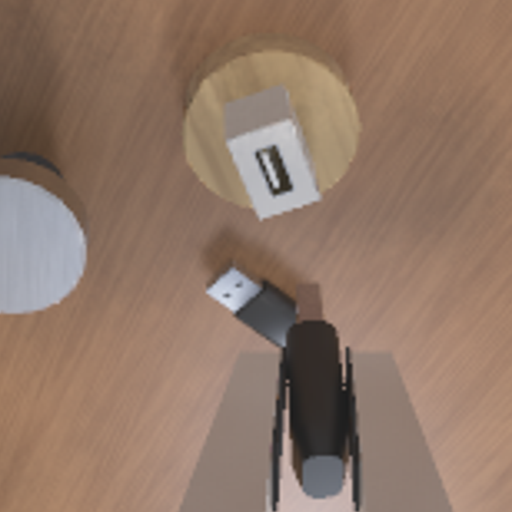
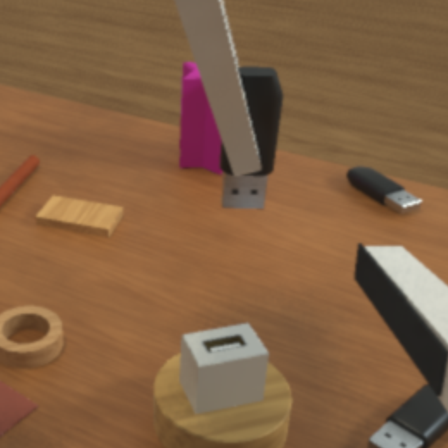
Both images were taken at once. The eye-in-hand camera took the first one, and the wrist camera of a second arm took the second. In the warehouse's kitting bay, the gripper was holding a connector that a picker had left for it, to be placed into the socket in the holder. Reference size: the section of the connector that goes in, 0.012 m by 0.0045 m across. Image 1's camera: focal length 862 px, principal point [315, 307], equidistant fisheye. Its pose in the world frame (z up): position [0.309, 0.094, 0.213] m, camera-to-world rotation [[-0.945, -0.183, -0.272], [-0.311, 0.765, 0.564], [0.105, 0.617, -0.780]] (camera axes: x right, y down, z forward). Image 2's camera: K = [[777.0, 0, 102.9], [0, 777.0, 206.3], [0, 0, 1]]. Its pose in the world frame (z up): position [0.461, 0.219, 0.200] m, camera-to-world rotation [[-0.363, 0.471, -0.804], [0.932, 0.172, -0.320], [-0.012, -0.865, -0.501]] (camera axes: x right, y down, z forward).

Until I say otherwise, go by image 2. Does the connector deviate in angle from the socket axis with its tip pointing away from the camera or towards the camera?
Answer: Away
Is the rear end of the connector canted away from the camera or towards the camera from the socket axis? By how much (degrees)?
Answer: 2° towards
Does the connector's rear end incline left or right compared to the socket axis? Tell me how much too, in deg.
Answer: 1° right
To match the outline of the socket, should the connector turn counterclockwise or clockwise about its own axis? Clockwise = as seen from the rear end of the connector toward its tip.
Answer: Counterclockwise
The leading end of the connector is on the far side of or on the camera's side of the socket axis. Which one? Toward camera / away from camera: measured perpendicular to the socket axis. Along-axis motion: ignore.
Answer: Far side
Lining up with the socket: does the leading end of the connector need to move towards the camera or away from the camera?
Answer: Towards
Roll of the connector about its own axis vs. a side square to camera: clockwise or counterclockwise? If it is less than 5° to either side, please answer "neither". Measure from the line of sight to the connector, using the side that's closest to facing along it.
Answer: Counterclockwise
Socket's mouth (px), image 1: [274, 171]
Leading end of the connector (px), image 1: [307, 307]
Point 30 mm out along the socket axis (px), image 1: [284, 243]
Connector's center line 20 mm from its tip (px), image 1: [314, 382]
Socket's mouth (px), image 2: [224, 343]
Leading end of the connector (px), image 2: [242, 204]
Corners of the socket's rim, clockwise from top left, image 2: [202, 341], [240, 334], [246, 345], [208, 352]
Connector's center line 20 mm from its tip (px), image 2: [248, 142]
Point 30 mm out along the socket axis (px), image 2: [231, 264]
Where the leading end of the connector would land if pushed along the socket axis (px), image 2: [230, 337]
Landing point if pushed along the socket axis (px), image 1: [287, 178]
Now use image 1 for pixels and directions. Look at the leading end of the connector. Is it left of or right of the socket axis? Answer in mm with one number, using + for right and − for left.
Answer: 2.7
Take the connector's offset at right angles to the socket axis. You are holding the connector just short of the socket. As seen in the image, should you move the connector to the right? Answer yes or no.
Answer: No
